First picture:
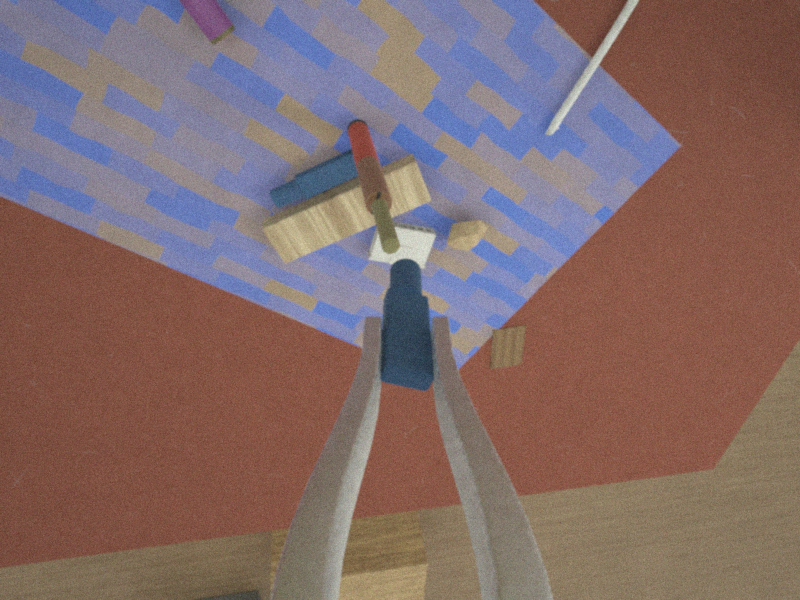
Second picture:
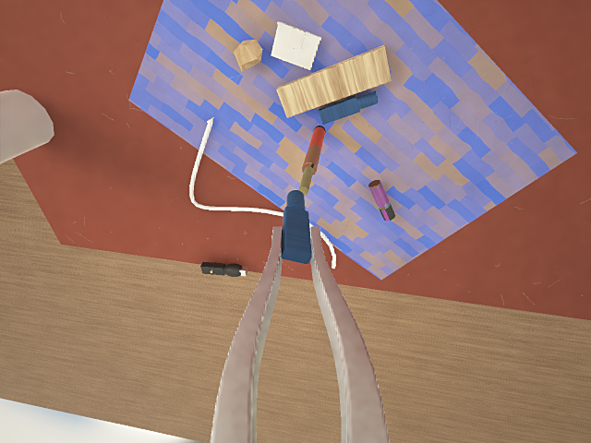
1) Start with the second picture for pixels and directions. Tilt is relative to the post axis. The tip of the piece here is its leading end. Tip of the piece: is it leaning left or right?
Left.

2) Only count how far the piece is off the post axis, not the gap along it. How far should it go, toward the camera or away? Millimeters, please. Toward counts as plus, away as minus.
-2.1 mm

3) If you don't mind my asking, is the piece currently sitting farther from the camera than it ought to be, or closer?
closer

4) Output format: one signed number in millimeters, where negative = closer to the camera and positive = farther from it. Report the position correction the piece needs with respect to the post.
2.1

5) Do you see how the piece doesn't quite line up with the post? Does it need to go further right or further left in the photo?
It needs to go further right.

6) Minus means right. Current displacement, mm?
4.0 mm

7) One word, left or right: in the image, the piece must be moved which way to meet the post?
right
